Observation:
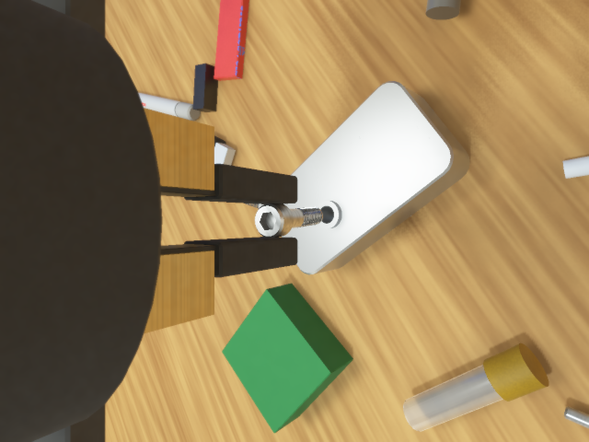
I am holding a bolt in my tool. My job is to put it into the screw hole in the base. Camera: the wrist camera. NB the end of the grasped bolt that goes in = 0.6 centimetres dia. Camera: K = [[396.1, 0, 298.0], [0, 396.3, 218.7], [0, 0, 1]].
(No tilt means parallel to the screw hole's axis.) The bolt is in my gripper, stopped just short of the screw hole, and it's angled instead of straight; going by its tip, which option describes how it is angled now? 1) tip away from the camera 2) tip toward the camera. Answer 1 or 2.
1
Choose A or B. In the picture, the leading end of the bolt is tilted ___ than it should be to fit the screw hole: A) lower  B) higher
B
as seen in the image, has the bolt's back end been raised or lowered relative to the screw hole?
it's been lowered.
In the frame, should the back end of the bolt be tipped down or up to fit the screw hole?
up
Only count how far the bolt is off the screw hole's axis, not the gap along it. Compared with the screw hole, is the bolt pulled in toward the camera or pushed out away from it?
Pulled in
